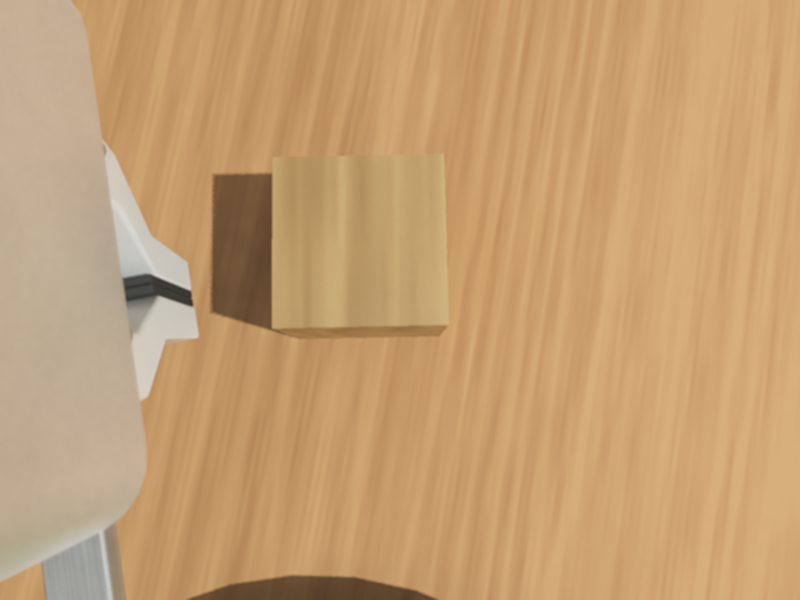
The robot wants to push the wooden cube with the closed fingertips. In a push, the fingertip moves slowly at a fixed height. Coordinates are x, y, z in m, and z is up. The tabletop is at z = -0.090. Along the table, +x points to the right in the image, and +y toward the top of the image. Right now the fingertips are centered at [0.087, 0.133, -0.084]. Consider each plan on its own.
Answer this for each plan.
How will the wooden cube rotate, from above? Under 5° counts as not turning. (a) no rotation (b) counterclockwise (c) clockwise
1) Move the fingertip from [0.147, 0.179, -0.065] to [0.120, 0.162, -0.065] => b
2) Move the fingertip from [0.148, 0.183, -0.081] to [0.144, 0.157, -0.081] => a
